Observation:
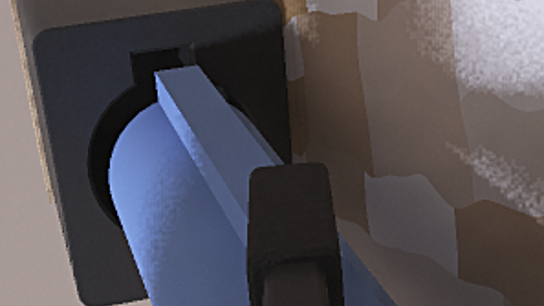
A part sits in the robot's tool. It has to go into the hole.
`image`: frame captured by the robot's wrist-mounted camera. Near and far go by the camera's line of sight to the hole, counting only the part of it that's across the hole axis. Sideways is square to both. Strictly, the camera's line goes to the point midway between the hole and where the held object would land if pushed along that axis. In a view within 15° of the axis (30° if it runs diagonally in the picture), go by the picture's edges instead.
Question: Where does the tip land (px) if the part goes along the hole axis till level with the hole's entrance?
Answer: [181, 161]

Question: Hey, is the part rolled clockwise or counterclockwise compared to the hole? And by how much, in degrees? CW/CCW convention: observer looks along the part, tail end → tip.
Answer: 0 degrees

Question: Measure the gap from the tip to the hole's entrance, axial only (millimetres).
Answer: 6.6

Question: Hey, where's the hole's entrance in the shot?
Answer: [176, 162]

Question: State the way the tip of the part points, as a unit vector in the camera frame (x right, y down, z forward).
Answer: [-0.24, -0.50, 0.83]

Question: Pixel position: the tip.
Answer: [189, 174]

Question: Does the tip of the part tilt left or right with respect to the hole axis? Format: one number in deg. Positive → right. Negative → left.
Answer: 0

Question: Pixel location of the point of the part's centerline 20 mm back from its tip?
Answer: [215, 220]
